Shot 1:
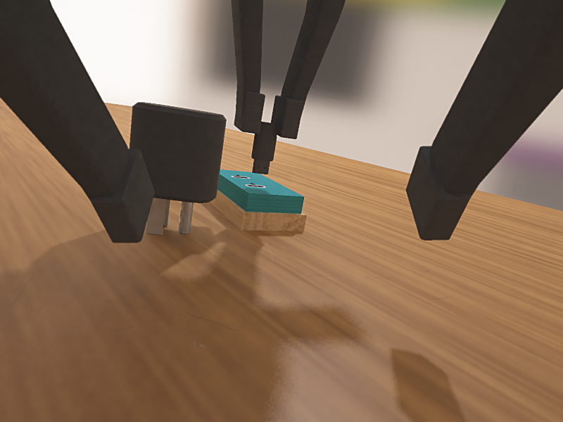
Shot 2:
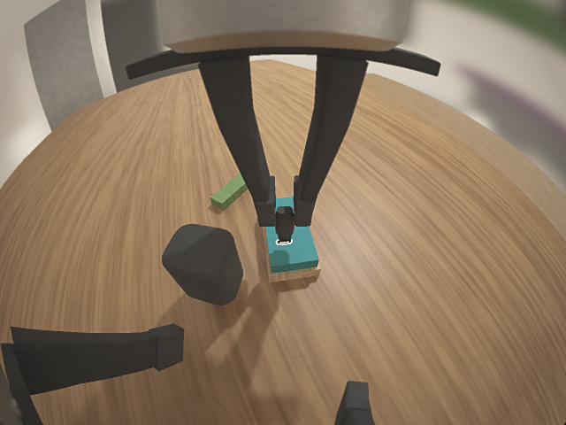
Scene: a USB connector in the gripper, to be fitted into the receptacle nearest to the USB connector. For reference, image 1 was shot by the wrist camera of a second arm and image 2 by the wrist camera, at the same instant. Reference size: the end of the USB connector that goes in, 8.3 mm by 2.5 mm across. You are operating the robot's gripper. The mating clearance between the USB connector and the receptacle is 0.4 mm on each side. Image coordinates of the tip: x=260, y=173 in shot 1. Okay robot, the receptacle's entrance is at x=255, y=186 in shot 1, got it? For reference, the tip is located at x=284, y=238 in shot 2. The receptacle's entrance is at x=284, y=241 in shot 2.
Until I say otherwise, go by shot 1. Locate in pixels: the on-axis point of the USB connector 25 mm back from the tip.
x=267, y=122
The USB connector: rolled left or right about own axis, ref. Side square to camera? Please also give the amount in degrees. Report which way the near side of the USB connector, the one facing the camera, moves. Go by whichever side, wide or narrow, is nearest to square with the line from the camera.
Hard to tell from this view: somewhere between 9° right and 37° right. A closer look or another angle would help.
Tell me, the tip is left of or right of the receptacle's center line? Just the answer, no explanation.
Right
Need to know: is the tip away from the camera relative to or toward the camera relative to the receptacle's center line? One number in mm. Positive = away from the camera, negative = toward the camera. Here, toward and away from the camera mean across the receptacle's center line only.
-2.9
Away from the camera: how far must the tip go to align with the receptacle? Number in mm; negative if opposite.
2.9
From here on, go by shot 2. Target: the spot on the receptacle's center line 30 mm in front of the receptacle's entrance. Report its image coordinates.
x=284, y=208
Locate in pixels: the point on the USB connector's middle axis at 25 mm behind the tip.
x=284, y=209
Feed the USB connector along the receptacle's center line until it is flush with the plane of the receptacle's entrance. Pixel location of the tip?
x=284, y=245
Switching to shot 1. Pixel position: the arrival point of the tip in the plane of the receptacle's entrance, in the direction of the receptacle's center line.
x=257, y=187
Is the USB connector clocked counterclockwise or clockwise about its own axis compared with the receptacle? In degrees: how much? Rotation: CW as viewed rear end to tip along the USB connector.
Clockwise, 8°
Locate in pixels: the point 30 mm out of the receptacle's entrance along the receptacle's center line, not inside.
x=264, y=126
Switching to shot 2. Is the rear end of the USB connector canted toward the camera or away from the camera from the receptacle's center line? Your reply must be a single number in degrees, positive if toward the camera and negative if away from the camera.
0
